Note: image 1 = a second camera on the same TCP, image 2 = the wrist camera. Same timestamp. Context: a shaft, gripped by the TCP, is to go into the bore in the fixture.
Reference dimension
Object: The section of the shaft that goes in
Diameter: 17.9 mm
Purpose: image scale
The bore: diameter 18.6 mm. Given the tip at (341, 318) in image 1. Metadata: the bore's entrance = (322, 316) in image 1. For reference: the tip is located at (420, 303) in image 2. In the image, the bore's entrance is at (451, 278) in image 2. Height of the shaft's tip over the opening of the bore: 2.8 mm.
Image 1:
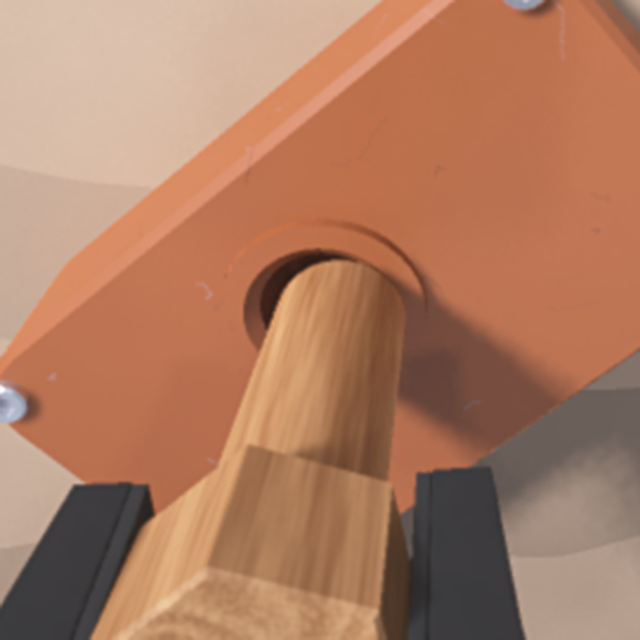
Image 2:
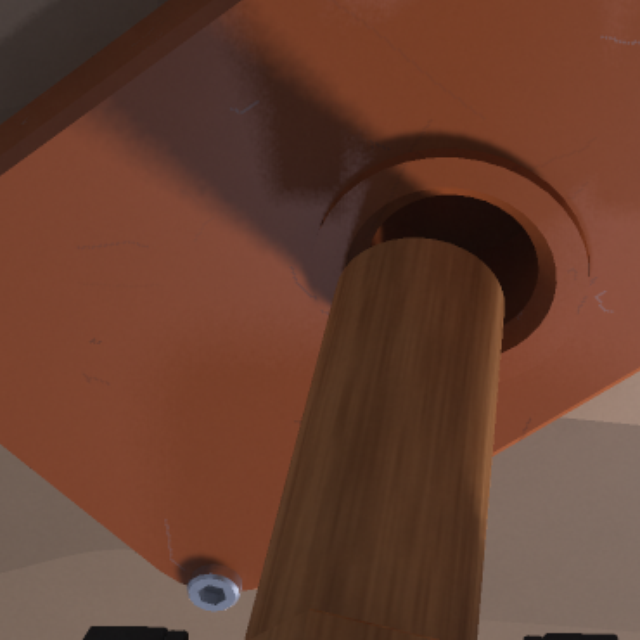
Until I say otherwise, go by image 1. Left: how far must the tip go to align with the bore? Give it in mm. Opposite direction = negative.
2.6
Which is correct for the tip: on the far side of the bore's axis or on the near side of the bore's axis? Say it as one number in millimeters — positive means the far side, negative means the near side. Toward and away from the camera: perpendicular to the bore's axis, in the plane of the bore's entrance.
-2.1
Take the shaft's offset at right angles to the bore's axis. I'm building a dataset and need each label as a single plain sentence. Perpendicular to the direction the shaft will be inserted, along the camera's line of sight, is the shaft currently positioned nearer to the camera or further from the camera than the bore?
It is positioned nearer to the camera.
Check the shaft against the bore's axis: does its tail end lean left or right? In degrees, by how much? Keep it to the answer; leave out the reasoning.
Left, 1°
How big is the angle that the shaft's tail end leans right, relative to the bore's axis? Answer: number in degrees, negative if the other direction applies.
-1
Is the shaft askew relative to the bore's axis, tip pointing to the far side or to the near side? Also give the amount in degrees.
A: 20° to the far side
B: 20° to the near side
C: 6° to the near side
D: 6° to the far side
D
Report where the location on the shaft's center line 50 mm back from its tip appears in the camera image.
(275, 598)
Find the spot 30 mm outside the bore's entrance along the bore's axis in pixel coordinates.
(288, 473)
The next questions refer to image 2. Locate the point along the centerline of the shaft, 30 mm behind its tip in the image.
(380, 539)
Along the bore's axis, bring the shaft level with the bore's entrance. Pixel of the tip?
(423, 288)
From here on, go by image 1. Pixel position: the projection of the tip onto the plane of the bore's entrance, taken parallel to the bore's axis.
(343, 307)
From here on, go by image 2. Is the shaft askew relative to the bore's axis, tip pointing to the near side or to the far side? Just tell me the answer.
Near side
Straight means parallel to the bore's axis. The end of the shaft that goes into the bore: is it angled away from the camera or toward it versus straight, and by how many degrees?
Toward the camera, 6°
